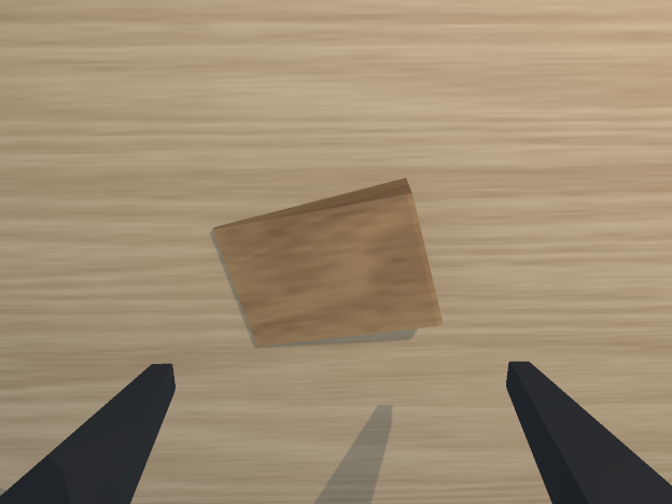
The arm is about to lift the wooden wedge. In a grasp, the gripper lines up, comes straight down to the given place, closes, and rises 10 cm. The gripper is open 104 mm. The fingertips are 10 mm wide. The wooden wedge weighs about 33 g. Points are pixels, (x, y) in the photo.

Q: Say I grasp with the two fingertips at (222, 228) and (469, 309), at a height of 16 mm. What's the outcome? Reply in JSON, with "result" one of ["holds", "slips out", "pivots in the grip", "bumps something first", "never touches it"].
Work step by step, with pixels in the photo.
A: Way in: clear.
The fingers overlap it by 4 mm from their tips.
They meet a corner or a slope.
That's too steep for friction to hold.
Answer: {"result": "slips out"}
